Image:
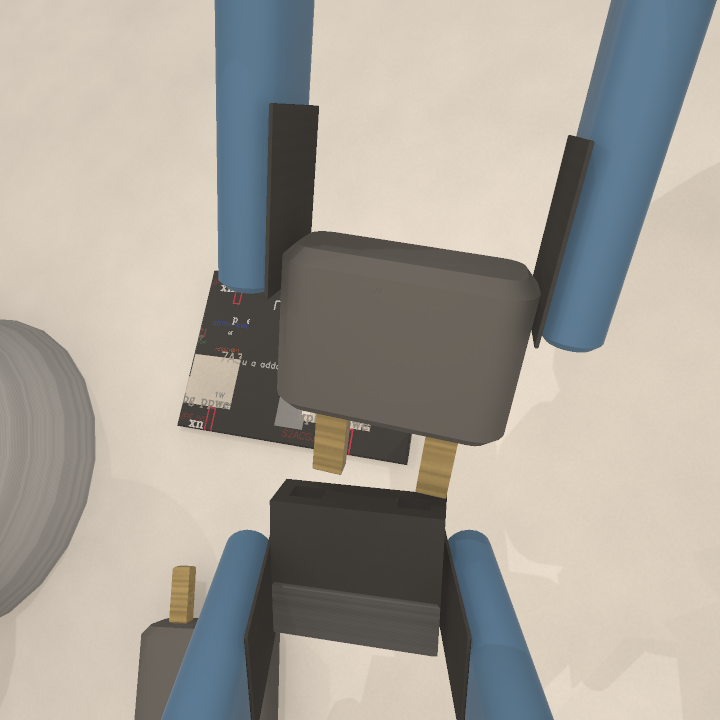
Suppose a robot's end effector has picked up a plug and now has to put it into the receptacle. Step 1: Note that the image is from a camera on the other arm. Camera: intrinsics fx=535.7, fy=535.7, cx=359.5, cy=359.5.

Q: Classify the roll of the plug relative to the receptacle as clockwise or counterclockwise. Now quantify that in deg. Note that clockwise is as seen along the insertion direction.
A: Clockwise, 1°
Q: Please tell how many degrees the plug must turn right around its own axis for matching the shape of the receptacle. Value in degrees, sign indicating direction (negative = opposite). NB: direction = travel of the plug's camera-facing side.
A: 1
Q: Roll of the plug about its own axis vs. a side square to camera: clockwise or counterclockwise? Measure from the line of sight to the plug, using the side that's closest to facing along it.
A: Clockwise
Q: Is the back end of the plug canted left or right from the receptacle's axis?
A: Right
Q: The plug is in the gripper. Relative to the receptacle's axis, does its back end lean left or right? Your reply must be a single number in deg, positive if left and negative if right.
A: -5
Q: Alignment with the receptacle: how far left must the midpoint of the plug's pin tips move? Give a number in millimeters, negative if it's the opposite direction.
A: 4
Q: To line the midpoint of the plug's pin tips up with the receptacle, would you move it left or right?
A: Left
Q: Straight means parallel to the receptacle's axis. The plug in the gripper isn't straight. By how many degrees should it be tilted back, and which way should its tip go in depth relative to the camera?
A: 14°, tip toward the camera
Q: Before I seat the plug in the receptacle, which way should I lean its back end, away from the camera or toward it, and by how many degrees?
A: Away from the camera, by 14 degrees.
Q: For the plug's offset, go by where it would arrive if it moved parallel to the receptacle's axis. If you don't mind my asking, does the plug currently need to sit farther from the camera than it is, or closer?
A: closer
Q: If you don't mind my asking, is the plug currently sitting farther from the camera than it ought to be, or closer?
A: farther
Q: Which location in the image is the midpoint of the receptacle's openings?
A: (360, 497)
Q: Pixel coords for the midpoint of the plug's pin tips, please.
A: (379, 479)
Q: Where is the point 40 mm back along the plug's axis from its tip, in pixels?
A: (405, 299)
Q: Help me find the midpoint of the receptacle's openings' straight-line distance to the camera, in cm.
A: 11.3 cm
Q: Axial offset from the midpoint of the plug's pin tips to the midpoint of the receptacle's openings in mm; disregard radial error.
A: 3 mm
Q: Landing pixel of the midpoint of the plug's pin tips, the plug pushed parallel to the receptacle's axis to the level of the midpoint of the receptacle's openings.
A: (378, 490)
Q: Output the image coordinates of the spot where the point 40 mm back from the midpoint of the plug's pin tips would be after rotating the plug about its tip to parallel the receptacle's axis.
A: (385, 287)
